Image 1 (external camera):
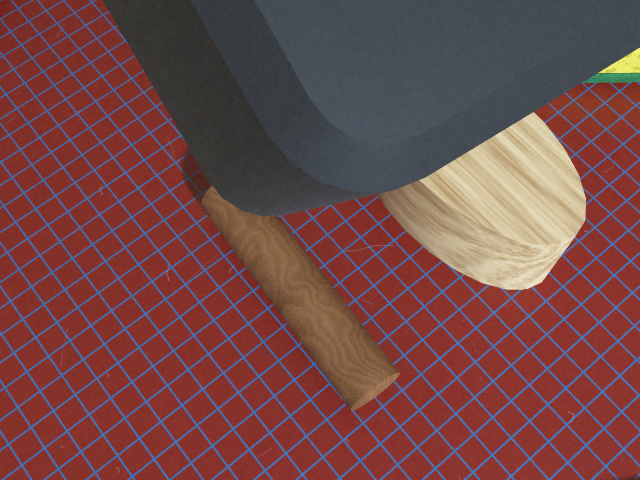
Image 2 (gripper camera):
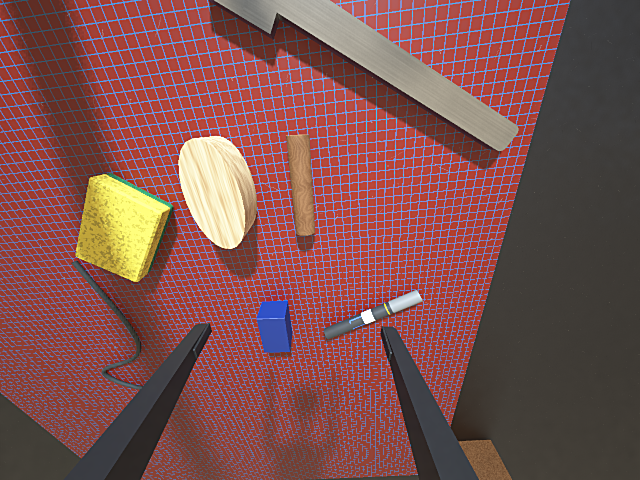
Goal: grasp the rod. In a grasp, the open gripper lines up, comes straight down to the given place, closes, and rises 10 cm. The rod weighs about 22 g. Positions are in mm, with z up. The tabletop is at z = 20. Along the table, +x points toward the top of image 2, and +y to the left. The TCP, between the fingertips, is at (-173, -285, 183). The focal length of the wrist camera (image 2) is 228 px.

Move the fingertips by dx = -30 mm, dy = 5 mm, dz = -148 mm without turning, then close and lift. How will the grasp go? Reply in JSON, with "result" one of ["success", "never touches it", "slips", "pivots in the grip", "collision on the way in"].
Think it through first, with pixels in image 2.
Open fingertips: (268, 242) and (342, 244)
Their height above the table: 15 mm
Way in: clear.
Between the pads: nothing. They close 10 mm to the side of it.
Answer: {"result": "never touches it"}
